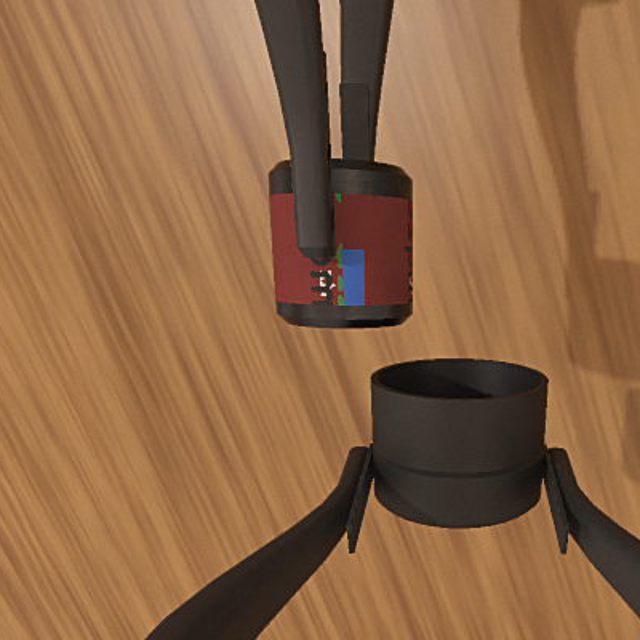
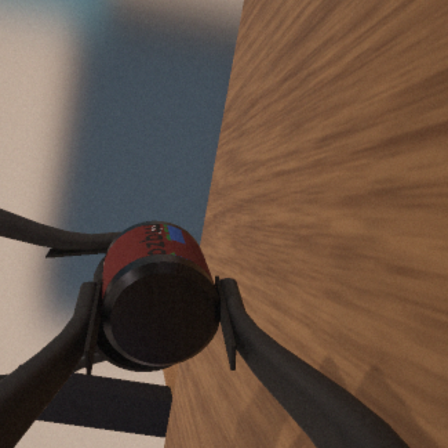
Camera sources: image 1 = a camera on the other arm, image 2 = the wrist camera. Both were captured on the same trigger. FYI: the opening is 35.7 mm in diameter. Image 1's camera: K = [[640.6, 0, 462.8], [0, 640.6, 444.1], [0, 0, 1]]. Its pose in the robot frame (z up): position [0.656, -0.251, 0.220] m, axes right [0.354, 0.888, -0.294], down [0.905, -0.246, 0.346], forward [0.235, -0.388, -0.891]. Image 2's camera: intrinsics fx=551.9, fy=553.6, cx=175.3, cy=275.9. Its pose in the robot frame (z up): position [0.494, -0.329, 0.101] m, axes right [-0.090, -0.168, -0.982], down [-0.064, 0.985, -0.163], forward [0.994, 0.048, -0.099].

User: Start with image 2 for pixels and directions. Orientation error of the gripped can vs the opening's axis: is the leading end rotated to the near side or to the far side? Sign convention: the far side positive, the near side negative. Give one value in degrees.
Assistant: 0.1

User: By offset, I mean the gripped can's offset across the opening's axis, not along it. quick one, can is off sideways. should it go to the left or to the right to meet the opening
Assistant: to the left

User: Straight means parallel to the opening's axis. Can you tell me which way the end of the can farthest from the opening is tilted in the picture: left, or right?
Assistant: Right

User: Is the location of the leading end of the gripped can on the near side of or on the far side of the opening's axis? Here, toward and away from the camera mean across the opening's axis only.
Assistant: Near side

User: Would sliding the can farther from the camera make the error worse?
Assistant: No
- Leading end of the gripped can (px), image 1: [345, 322]
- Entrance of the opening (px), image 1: [459, 376]
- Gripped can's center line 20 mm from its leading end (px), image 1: [343, 226]
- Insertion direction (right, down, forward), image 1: [-0.02, 0.94, 0.33]
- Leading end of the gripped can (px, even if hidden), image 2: [153, 265]
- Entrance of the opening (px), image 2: [144, 324]
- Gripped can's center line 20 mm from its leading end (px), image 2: [159, 297]
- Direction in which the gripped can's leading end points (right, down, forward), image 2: [-0.11, -0.43, 0.90]
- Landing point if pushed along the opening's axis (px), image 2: [153, 251]
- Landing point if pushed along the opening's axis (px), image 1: [347, 368]

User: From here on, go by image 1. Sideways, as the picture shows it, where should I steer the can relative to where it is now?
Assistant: Further right

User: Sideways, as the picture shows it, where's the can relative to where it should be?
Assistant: Too far left
